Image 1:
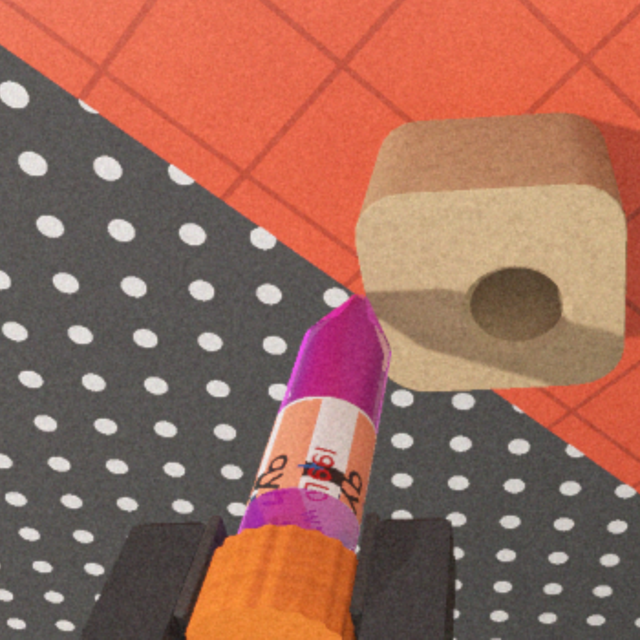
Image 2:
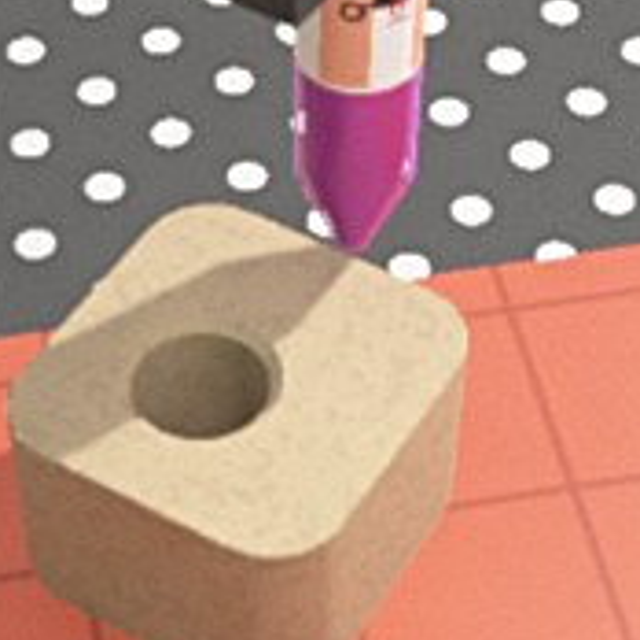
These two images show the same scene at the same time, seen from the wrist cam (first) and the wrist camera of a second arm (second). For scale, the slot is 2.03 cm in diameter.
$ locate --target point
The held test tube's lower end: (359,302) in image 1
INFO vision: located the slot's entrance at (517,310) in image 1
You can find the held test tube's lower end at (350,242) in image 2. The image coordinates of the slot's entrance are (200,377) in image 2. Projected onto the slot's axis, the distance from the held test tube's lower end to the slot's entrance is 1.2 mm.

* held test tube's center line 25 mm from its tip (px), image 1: (337,386)
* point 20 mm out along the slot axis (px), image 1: (518,375)
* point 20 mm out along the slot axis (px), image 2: (195,278)
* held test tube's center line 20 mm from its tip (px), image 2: (354,140)
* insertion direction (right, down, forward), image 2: [0.01, 0.60, 0.80]
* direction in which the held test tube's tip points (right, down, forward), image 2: [0.01, 0.60, 0.80]
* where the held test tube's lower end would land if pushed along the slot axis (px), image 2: (350,248)
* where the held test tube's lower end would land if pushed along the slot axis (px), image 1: (360,298)
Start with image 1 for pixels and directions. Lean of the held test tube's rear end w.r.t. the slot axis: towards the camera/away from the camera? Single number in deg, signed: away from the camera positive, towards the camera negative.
0
